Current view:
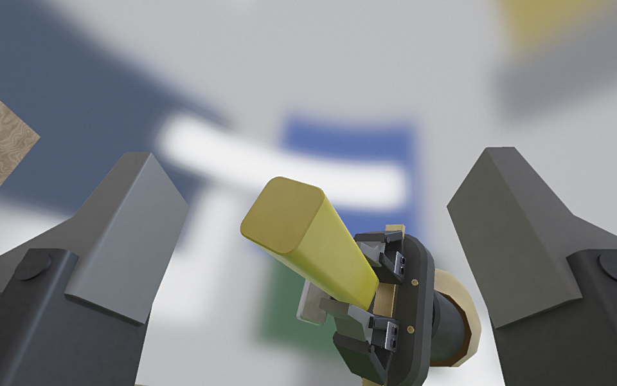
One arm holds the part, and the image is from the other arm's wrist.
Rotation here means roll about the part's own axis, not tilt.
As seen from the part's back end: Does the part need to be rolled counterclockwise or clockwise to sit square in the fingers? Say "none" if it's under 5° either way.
Clockwise
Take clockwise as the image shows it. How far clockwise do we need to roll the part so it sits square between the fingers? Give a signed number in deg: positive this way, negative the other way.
-14.1
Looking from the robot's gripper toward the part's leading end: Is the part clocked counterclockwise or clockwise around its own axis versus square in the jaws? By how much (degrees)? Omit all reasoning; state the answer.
Counterclockwise, 14.1°
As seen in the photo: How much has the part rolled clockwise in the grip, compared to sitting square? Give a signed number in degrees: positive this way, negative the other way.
14.1
